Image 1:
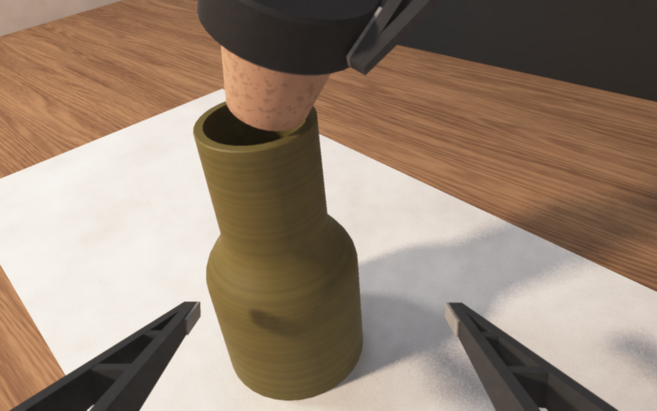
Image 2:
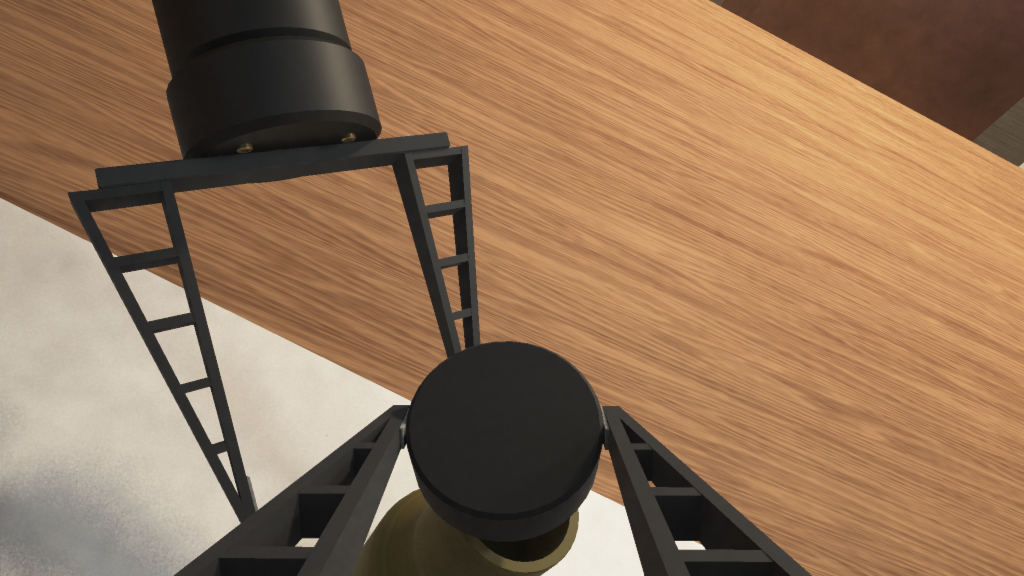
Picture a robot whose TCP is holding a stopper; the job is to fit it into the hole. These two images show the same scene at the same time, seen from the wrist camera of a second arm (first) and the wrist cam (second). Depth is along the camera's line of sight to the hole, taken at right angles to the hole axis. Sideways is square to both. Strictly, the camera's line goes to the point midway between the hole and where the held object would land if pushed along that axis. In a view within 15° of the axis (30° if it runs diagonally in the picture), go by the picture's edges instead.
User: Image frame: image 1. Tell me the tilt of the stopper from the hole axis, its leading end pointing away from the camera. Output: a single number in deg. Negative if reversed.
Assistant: 14.8

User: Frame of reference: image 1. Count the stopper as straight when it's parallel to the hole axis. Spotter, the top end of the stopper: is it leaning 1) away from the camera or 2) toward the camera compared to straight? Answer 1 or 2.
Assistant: 2

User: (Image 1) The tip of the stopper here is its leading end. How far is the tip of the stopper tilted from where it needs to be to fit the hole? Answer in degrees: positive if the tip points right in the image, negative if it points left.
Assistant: -17.1°

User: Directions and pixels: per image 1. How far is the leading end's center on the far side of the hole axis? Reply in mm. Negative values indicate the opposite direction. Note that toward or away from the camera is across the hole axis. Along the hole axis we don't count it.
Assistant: -3

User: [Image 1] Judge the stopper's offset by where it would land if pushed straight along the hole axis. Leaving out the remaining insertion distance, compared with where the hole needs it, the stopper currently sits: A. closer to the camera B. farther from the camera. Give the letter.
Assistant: A
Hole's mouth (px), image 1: [255, 119]
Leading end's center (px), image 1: [267, 103]
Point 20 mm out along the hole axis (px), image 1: [243, 56]
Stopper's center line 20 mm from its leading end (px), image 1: [280, 44]
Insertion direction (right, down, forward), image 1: [0.08, 0.79, 0.60]
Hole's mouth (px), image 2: [517, 501]
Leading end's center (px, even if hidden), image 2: [507, 491]
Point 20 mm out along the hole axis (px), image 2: [547, 473]
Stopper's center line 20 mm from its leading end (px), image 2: [506, 459]
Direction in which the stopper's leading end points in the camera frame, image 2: [0.01, 0.64, 0.77]
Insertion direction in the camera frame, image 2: [-0.37, 0.60, 0.71]
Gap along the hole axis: 6 mm
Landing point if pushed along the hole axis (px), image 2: [499, 500]
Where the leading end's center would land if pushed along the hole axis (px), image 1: [270, 121]
